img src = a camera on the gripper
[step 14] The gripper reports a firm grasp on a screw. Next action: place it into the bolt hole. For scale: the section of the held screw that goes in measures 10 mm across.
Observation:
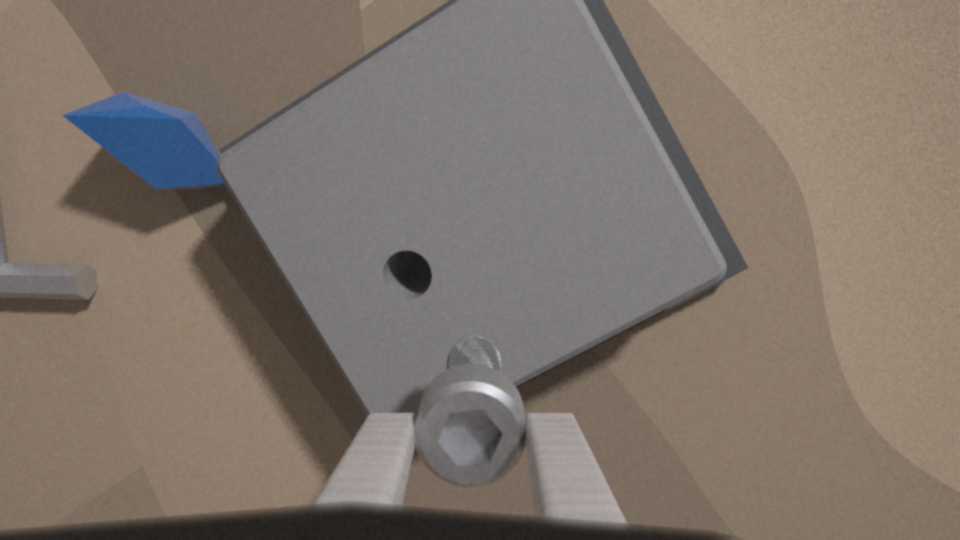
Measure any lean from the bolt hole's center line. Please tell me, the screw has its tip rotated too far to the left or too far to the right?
Too far to the left.
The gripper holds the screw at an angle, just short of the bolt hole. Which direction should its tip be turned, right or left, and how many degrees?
Right, 7 degrees
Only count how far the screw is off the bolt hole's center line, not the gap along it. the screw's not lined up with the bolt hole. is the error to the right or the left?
to the right
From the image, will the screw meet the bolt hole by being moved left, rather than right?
Yes
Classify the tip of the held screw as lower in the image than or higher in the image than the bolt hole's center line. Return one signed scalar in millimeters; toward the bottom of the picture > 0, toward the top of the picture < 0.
+12.5
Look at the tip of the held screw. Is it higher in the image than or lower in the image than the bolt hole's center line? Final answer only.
lower
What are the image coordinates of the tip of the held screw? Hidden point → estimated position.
(474, 360)
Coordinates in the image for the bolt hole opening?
(407, 274)
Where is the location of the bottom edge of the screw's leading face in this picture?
(474, 385)
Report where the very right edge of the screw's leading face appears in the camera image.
(500, 360)
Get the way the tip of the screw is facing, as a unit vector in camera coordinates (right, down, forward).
[0.00, -0.18, 0.98]
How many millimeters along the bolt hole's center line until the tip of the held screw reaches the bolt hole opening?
16.5 mm
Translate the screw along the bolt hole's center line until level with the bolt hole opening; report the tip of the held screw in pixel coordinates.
(485, 336)
